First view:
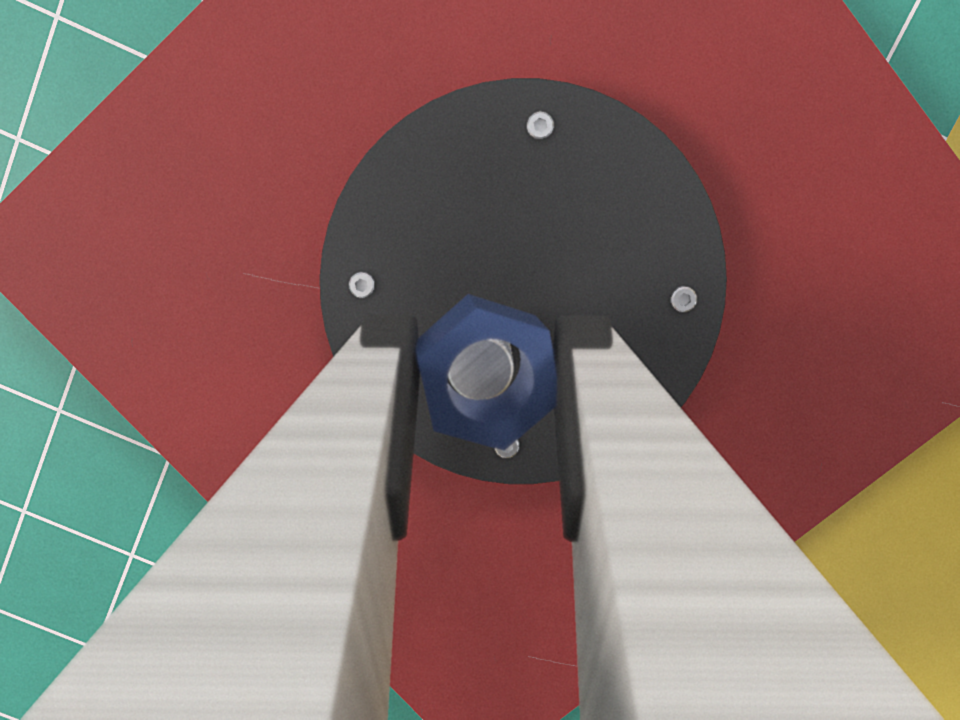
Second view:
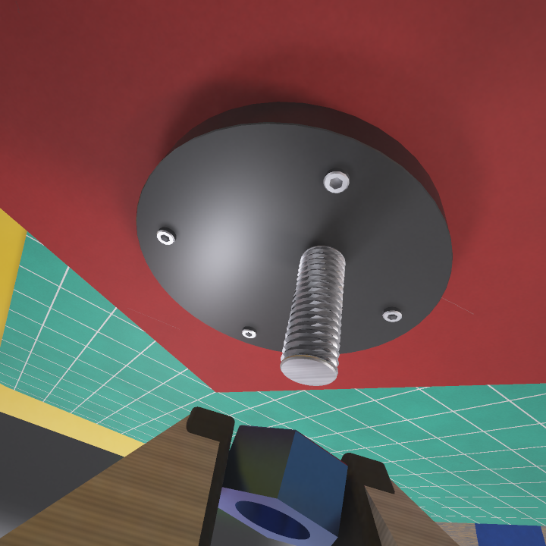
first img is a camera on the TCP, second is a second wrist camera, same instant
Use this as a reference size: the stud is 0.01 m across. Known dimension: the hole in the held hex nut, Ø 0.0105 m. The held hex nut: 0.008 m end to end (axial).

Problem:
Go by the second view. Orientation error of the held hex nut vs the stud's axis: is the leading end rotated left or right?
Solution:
right
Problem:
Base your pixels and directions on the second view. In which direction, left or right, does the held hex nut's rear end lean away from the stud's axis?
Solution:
left
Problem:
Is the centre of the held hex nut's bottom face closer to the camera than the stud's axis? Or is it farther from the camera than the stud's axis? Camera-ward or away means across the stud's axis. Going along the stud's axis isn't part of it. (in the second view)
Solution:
farther
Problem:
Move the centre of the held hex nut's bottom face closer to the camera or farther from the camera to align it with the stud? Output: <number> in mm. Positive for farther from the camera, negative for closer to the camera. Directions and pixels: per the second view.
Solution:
-3.5
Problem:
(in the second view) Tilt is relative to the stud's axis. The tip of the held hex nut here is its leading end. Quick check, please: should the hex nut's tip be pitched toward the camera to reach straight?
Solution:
Yes
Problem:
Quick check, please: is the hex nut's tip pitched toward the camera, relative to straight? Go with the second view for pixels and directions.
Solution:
No
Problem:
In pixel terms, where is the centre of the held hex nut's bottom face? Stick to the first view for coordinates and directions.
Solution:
x=481, y=361
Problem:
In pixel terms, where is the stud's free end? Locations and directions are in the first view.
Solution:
x=480, y=369
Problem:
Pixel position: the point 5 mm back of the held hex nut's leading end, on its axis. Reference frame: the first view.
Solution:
x=486, y=372
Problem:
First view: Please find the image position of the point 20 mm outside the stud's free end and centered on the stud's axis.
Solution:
x=479, y=403
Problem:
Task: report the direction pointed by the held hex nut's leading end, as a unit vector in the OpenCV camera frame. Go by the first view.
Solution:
[-0.13, -0.28, 0.95]
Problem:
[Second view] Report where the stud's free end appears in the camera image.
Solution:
x=307, y=372
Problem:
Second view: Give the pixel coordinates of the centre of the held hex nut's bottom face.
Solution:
x=289, y=456
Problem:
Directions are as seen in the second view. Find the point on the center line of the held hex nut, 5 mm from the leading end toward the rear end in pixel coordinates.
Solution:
x=279, y=492
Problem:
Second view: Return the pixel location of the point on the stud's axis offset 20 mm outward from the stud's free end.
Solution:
x=288, y=516
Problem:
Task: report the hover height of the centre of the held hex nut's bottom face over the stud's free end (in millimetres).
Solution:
12.1 mm
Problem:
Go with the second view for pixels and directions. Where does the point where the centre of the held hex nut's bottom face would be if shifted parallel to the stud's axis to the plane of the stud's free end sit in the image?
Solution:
x=300, y=381
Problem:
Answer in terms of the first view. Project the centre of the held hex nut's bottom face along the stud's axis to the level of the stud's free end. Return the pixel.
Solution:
x=481, y=345
